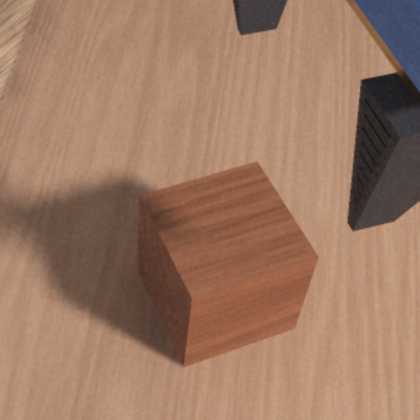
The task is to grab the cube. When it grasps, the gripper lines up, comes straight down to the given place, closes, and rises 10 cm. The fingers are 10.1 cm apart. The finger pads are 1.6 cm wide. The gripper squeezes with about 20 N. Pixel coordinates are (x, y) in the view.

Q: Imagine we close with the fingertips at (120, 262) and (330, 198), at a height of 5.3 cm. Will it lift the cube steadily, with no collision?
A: Yes.
